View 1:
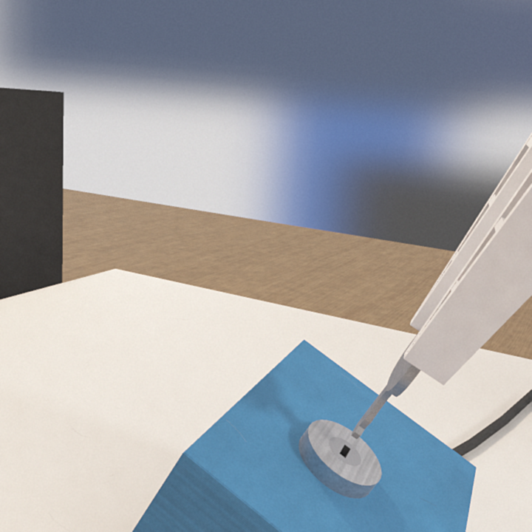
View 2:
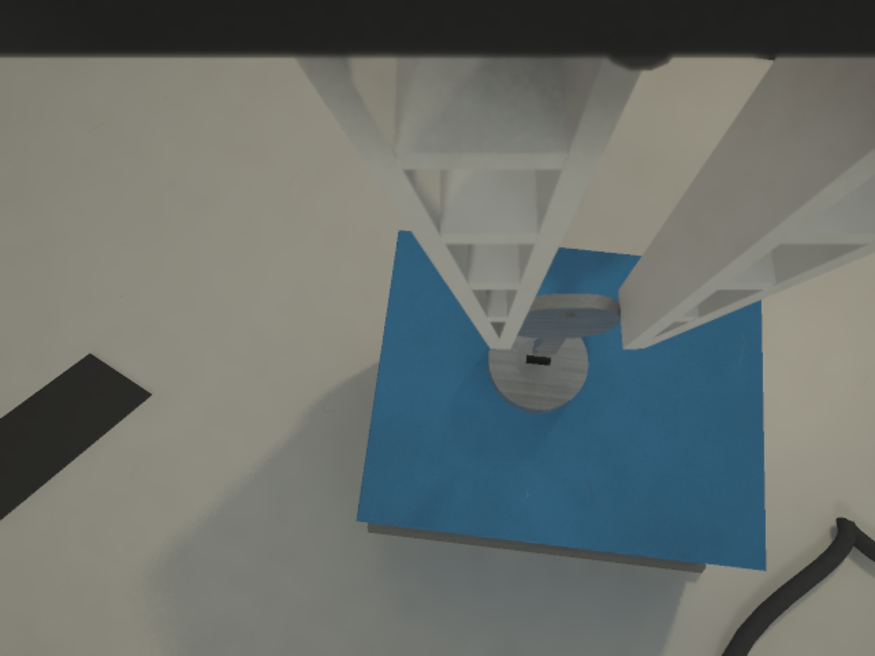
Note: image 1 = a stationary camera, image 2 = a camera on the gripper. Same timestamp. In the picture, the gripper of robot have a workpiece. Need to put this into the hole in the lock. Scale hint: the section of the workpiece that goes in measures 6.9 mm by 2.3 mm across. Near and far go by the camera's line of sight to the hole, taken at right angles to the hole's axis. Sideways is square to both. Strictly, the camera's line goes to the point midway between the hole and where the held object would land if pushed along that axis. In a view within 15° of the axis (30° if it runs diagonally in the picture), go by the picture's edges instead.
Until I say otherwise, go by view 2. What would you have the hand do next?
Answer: Twist the workpiece 7 deg clockwise, as seen from its back end. Shift the workpiece 0.6 mm closer to the camera. Then slide it straight in.
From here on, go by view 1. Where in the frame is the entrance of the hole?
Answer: (345, 451)
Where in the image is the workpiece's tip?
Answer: (354, 435)
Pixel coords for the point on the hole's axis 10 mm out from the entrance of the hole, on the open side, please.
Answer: (360, 430)
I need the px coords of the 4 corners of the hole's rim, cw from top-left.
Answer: (344, 444), (350, 449), (345, 458), (339, 453)
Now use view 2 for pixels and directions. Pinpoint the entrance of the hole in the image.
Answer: (538, 360)
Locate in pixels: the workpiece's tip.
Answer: (541, 352)
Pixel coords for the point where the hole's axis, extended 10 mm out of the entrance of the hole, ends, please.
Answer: (543, 352)
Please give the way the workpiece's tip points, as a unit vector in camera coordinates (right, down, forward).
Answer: [0.01, 0.29, 0.96]
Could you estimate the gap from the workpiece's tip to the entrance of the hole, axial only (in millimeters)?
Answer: 6.9 mm
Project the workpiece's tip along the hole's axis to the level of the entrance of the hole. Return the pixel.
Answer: (538, 358)
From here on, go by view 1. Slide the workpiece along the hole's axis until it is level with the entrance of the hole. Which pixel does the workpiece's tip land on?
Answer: (343, 450)
